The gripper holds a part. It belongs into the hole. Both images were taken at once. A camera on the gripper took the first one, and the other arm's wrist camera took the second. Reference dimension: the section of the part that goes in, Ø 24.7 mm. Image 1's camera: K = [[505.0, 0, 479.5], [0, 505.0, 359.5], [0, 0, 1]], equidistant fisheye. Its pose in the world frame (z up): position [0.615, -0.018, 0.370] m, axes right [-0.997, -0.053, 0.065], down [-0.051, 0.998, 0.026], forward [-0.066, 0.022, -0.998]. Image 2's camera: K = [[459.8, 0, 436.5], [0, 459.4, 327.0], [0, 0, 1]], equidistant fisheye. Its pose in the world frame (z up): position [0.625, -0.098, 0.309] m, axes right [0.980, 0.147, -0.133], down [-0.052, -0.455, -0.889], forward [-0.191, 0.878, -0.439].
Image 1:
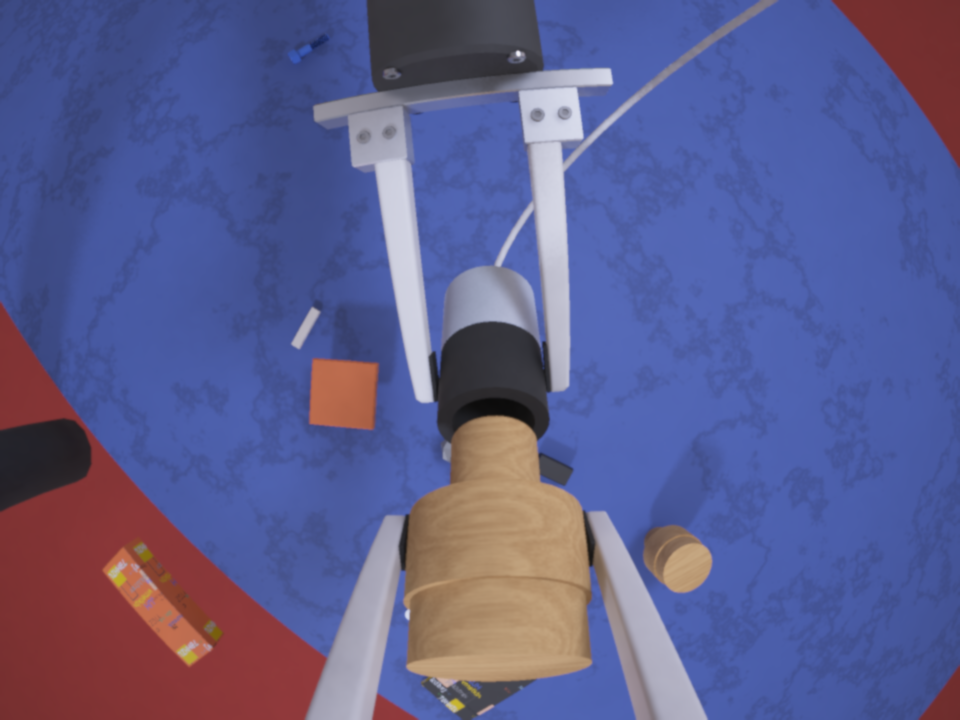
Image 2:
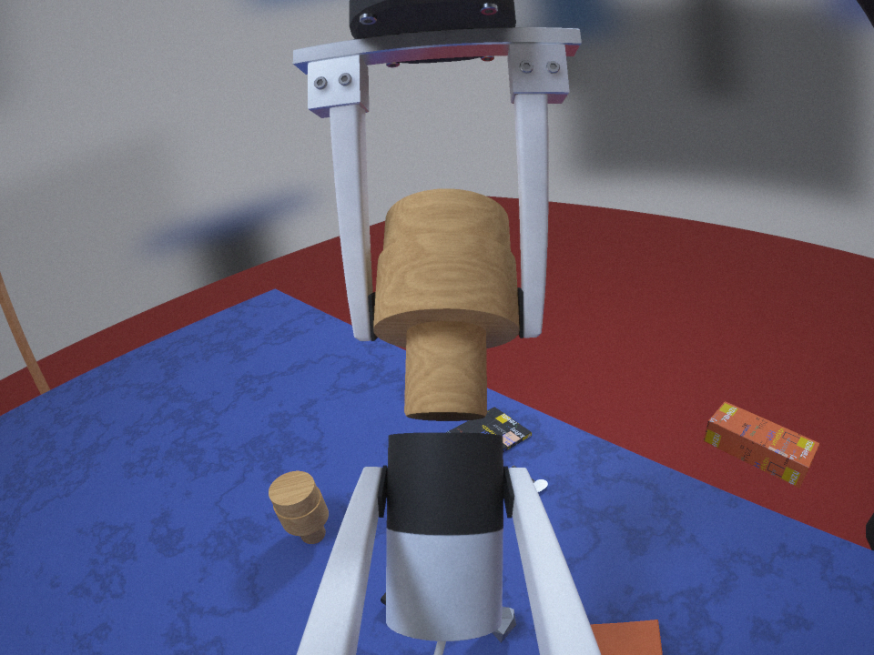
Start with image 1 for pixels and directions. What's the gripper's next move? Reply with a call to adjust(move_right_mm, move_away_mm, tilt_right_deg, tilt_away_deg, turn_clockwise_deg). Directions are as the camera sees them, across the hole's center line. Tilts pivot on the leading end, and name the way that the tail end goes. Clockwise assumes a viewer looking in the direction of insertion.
adjust(0.0, 0.0, 0, 0, 0)
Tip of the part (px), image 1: [493, 440]
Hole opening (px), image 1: [493, 424]
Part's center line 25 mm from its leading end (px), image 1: [495, 518]
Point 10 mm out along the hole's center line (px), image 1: [494, 452]
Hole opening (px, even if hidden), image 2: [445, 437]
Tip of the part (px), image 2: [445, 417]
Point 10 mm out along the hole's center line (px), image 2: [445, 403]
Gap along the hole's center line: 6 mm
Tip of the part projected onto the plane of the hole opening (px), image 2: [445, 437]
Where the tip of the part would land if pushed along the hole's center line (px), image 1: [493, 424]
